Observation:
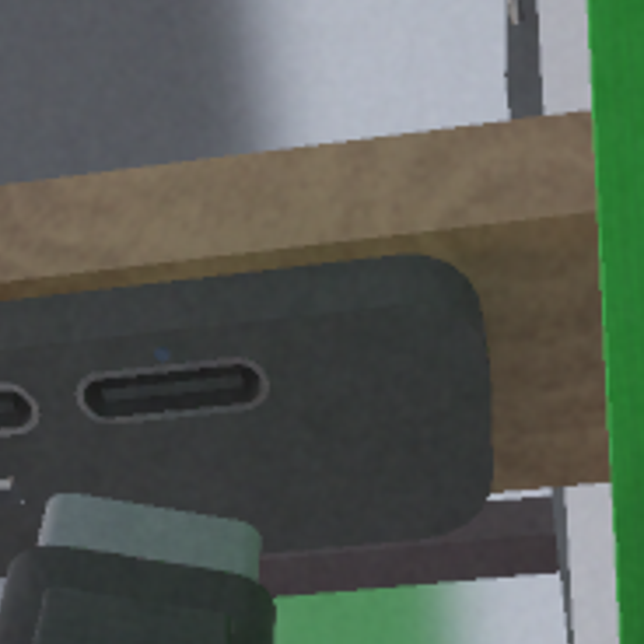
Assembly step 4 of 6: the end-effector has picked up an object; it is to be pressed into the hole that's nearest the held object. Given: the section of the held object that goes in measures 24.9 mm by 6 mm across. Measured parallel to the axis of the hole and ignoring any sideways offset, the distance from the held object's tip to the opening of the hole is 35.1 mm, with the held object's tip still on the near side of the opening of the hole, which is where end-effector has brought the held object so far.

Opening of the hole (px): [172, 391]
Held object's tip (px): [154, 525]
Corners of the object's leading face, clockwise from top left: [48, 487], [263, 523], [255, 560], [47, 527]
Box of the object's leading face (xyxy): [47, 487, 263, 560]
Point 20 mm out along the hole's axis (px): [156, 480]
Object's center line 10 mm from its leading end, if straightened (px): [145, 583]
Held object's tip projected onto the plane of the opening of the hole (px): [182, 358]
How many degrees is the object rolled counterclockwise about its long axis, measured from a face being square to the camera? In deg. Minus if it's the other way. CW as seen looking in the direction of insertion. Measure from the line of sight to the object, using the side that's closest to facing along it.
1
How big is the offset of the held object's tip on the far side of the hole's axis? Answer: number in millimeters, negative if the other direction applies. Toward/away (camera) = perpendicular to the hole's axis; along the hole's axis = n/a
-5.4
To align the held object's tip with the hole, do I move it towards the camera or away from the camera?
Away
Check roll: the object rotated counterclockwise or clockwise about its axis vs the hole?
Clockwise
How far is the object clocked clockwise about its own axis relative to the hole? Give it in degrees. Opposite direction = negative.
19
